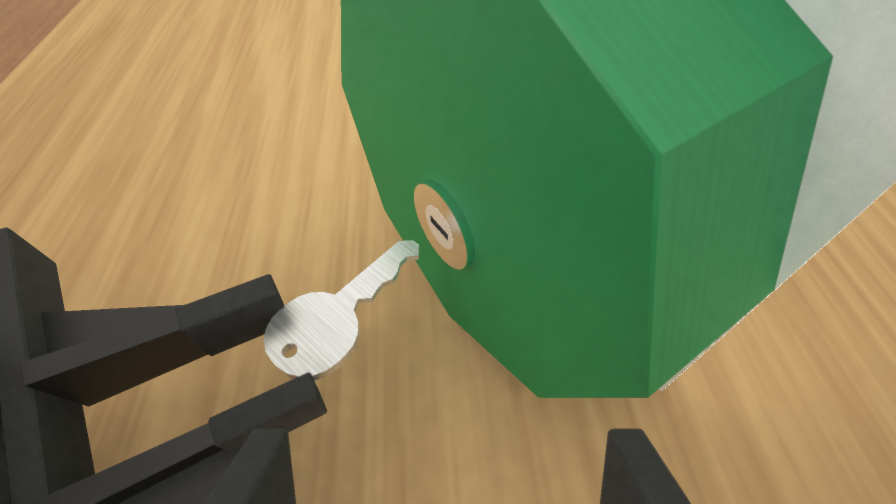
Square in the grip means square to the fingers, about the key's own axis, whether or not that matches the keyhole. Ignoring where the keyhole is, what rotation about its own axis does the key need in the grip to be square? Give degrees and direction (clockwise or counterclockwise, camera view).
11.5° clockwise

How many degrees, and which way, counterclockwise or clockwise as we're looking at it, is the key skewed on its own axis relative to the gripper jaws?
11.5 degrees counterclockwise

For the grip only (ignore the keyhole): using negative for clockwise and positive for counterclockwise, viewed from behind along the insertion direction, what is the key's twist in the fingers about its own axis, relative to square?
11.5°

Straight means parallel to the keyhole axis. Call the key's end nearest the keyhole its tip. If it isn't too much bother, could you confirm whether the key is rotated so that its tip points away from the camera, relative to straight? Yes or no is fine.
Yes

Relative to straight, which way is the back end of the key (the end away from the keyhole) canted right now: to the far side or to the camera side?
Camera side

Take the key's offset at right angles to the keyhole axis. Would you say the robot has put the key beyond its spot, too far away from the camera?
Yes

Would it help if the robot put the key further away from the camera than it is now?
No

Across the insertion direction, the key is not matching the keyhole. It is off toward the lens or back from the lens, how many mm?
Back from the lens, 6.4 mm.

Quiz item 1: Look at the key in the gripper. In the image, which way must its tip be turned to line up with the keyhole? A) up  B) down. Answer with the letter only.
B

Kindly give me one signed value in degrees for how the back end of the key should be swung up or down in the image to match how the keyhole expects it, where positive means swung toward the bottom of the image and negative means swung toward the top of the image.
-12.0°

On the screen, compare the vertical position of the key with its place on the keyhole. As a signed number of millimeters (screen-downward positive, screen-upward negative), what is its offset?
+1.3 mm

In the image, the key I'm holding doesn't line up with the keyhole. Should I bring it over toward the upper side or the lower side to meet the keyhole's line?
upper

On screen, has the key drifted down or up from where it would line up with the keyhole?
Down
